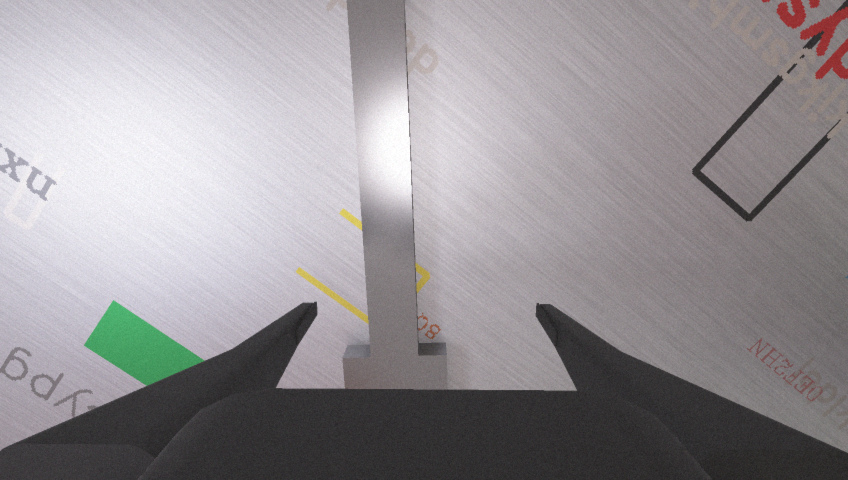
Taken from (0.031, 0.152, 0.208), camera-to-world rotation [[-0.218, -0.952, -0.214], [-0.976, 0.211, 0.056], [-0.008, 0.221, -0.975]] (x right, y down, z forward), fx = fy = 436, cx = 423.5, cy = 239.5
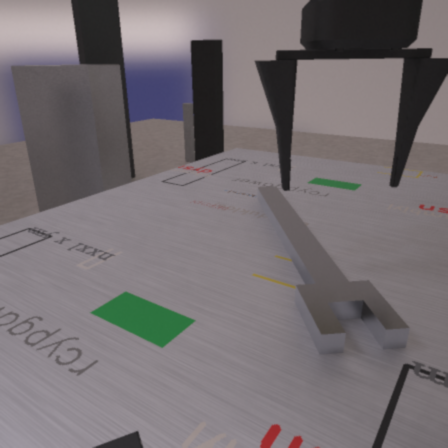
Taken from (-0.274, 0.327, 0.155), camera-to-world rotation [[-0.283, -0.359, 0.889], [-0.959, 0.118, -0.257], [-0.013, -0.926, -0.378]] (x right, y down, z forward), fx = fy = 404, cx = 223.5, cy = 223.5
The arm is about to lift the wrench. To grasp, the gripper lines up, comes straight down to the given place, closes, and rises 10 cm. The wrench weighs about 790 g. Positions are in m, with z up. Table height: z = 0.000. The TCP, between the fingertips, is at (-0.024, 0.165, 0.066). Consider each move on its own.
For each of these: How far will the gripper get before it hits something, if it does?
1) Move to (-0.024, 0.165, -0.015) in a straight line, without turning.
About 0.066 m
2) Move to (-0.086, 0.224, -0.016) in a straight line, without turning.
About 0.076 m
